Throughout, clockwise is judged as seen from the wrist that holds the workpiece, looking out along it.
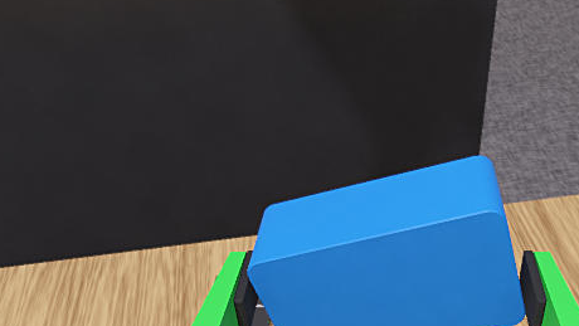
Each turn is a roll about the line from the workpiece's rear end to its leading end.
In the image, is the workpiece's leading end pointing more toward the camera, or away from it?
Away

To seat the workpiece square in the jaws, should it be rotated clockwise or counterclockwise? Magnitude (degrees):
16° clockwise
